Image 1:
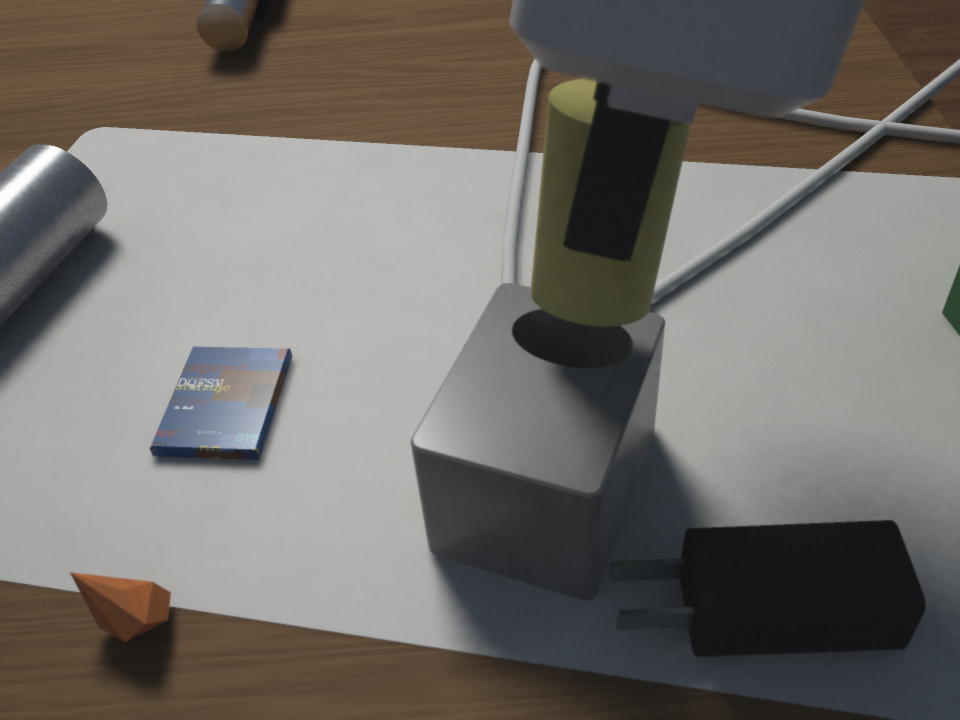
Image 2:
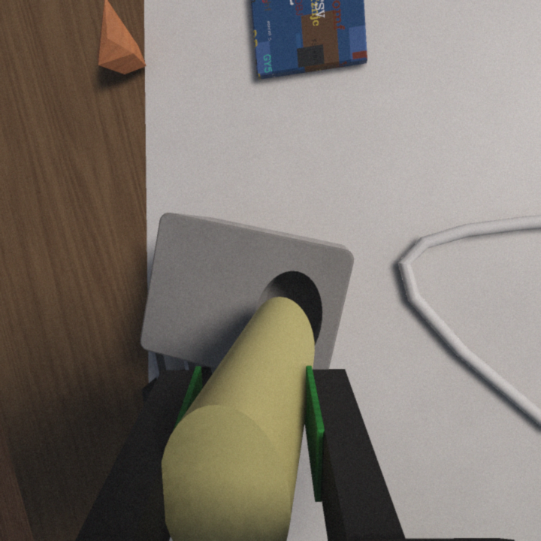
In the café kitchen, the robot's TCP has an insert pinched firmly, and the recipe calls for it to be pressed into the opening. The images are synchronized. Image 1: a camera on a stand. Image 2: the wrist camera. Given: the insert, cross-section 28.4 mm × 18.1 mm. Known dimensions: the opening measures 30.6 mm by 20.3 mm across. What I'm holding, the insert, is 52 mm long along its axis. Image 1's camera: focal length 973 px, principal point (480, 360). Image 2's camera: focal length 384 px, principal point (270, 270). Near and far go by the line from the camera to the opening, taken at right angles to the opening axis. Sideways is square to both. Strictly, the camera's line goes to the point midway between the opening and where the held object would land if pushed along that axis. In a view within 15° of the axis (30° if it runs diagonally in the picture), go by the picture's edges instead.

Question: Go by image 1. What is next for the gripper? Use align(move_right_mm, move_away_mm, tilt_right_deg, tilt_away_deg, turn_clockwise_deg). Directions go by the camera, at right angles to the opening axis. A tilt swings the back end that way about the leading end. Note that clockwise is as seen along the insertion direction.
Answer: align(-4.2, 0.7, -5, 1, 11)
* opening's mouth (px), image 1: (571, 336)
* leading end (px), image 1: (590, 298)
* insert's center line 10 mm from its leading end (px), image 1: (595, 266)
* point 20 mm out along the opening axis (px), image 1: (572, 274)
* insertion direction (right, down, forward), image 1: [0.06, 0.70, 0.71]
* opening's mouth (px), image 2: (287, 321)
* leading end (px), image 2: (280, 348)
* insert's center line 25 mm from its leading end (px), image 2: (262, 396)
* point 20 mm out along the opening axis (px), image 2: (278, 339)
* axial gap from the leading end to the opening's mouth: 0.0133 m
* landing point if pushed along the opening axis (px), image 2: (286, 335)
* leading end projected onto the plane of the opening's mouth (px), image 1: (589, 339)
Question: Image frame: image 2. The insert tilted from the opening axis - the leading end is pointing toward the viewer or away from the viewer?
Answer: toward
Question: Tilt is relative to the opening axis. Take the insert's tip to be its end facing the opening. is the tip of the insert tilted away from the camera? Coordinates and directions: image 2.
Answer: no
